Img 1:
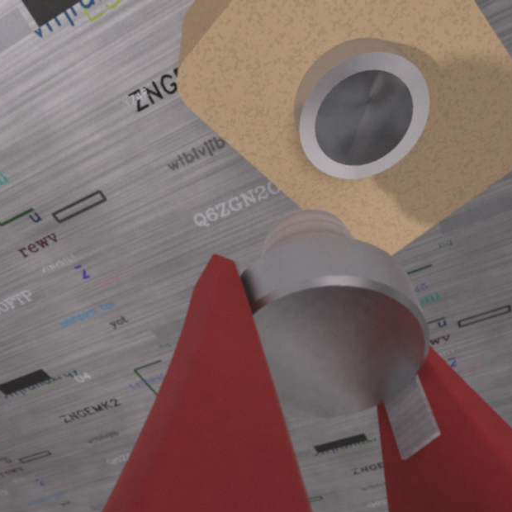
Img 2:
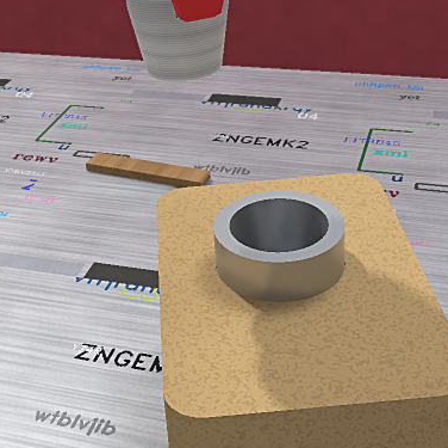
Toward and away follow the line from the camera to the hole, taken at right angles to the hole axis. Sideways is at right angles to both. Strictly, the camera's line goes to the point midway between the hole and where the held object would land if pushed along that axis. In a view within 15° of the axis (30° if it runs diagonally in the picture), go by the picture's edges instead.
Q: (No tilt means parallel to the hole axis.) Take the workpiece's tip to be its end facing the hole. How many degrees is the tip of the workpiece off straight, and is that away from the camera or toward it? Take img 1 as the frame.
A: 3°, away from the camera
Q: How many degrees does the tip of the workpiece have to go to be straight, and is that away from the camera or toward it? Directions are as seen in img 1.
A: 3°, toward the camera
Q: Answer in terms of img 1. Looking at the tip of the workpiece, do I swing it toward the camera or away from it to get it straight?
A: Toward
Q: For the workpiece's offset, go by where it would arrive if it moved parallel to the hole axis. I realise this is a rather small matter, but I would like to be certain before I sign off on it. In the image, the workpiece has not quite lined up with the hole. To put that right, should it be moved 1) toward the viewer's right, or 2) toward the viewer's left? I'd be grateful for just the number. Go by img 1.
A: 1
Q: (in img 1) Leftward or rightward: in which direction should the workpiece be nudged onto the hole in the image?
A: Rightward
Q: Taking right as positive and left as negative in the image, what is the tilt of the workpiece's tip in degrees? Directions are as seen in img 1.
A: 2°
